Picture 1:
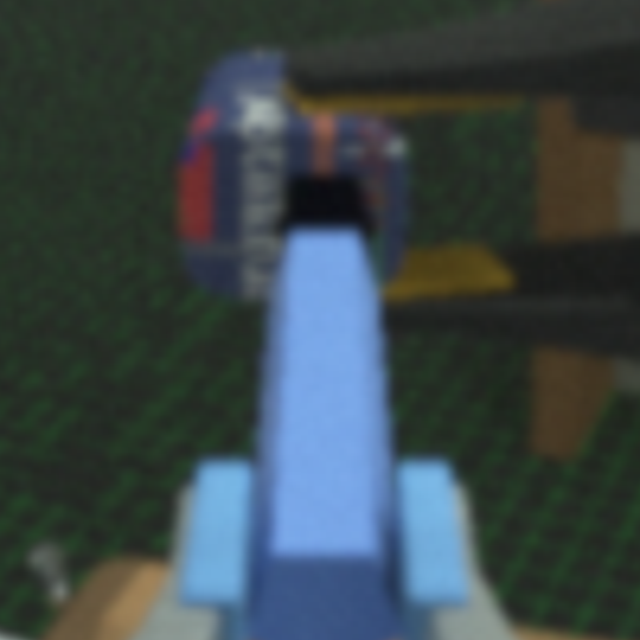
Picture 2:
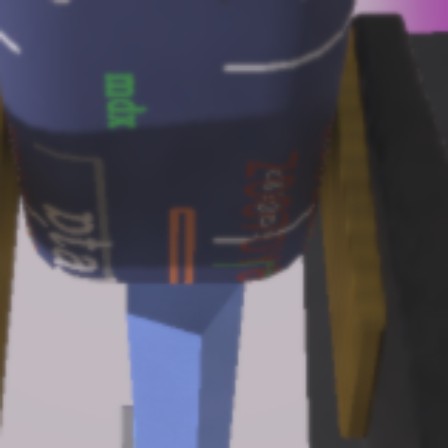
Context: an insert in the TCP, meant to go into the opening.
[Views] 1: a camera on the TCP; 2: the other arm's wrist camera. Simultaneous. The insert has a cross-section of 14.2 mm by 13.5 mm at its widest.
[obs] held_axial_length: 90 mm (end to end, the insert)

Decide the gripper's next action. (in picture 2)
It's lined up and straight, so slide it straight in.
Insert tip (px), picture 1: (324, 275)
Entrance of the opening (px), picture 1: (324, 219)
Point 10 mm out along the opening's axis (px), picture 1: (324, 239)
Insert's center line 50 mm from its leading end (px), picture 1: (323, 426)
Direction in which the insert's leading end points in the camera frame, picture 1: [0.00, -0.37, 0.93]
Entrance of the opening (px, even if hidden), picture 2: (180, 172)
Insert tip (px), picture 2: (180, 276)
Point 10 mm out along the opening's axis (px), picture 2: (180, 216)
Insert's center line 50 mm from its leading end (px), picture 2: (179, 418)
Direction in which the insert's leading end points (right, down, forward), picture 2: [0.00, -0.52, -0.86]
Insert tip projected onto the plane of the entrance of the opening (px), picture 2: (181, 172)
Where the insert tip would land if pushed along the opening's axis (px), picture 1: (324, 220)
